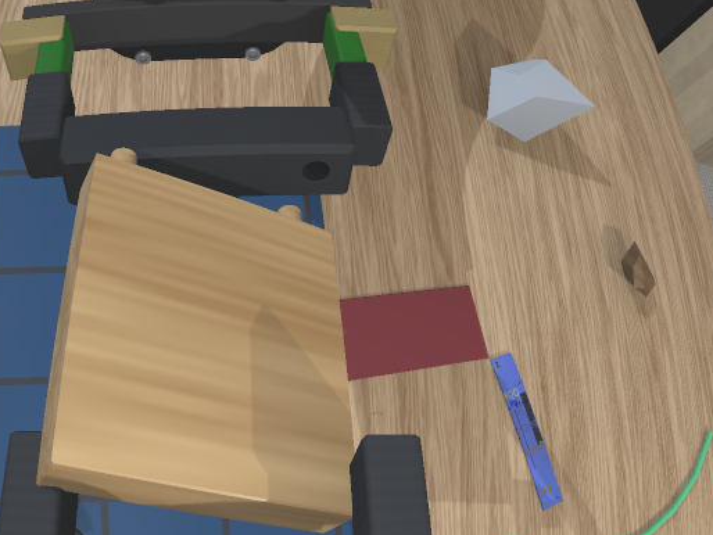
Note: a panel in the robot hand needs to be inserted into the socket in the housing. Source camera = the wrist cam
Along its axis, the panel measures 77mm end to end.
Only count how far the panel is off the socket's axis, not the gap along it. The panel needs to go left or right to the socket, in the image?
Right
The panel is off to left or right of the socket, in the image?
Left
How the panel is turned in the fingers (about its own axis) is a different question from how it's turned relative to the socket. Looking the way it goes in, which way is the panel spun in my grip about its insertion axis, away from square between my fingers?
Clockwise
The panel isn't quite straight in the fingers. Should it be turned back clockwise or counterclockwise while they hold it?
It should be turned back counterclockwise, 25 degrees.
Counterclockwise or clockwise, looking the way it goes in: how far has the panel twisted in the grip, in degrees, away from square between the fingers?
clockwise, 25 degrees
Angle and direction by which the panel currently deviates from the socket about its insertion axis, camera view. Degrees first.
25° clockwise
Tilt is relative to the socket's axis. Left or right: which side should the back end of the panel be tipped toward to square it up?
Right
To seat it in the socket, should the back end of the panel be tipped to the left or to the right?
right
